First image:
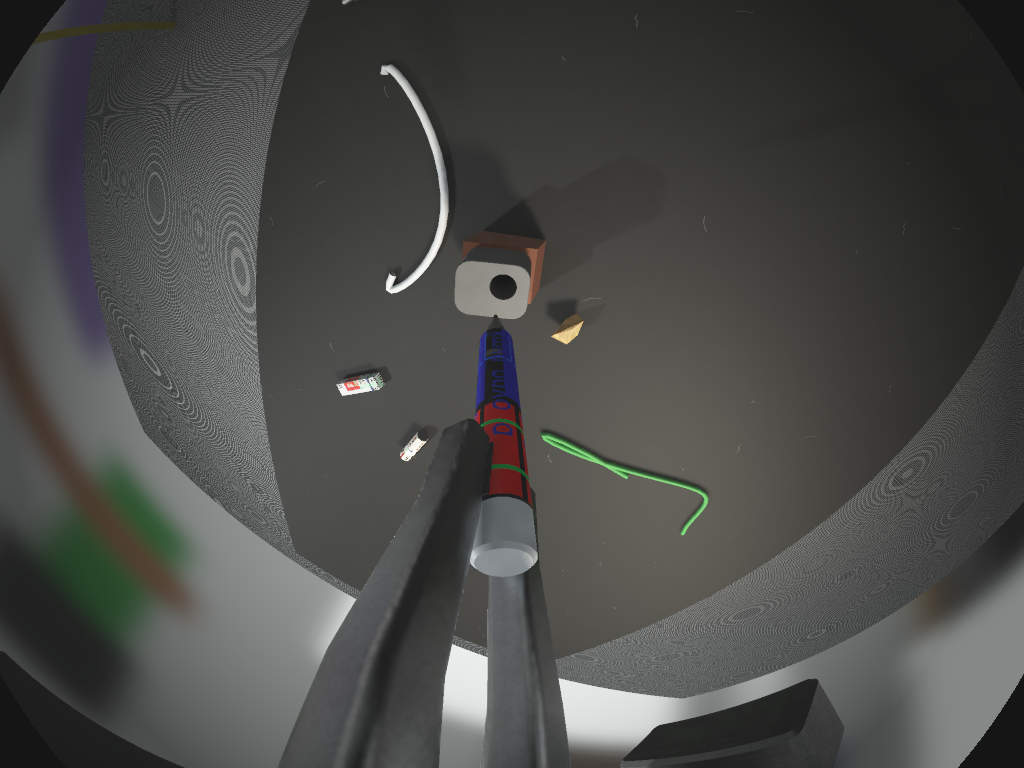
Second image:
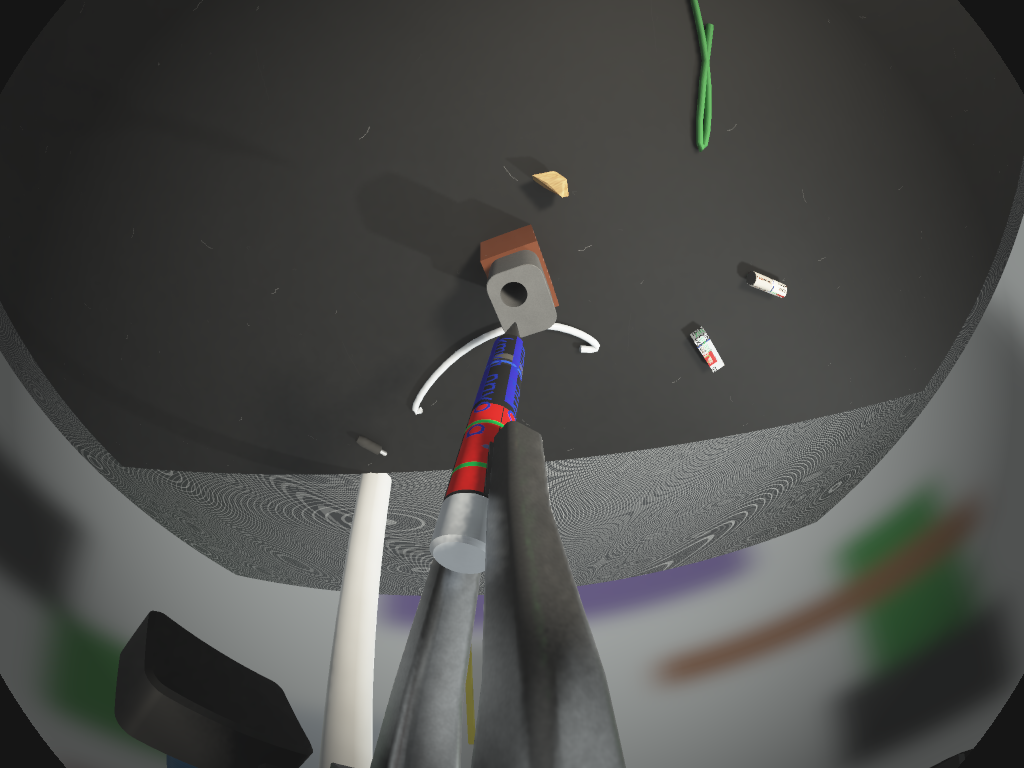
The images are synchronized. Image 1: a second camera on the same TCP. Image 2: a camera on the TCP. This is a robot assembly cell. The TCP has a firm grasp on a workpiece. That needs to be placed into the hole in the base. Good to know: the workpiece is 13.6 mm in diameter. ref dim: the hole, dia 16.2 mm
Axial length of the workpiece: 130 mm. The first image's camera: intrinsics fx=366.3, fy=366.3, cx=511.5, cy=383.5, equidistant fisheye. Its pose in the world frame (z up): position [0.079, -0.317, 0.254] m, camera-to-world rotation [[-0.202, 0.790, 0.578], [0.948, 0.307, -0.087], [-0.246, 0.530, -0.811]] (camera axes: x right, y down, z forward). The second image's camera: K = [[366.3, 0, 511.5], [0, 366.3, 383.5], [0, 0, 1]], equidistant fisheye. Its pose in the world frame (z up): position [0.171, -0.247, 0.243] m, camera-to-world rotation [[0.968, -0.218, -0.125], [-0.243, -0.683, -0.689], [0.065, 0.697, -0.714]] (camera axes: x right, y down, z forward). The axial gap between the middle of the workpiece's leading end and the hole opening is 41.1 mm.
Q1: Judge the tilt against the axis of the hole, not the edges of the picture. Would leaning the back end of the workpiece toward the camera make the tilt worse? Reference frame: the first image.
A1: Yes
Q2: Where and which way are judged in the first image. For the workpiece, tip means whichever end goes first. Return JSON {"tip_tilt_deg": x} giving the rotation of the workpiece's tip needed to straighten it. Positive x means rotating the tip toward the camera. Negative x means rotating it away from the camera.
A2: {"tip_tilt_deg": 4}
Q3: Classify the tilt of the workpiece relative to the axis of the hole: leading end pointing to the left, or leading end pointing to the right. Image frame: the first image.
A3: left
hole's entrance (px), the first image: (503, 287)
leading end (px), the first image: (495, 315)
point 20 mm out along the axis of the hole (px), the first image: (499, 299)
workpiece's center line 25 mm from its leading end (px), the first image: (496, 336)
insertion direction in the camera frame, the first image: [0.07, -0.56, 0.82]
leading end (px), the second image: (515, 323)
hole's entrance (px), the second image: (513, 294)
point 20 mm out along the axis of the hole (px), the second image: (513, 307)
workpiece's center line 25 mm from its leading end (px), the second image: (510, 343)
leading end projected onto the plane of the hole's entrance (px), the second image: (514, 294)
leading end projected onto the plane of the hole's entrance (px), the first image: (502, 287)
